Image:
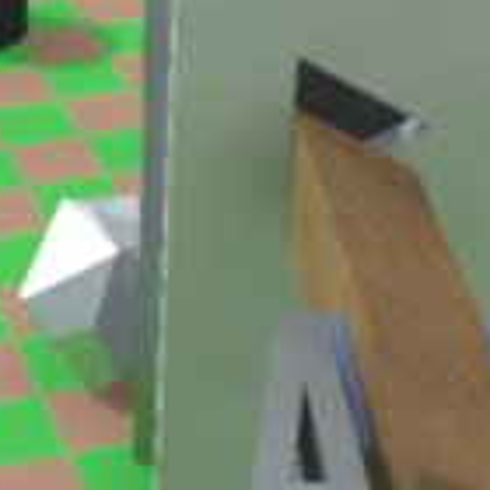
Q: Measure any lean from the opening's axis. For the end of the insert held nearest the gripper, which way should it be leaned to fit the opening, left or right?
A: left
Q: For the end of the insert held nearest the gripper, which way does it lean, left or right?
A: right
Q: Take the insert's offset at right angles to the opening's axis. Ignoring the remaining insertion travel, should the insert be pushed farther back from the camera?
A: No.
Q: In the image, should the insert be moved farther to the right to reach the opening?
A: Yes
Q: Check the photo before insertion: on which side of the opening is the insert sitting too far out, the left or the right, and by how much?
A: The left, 2 mm
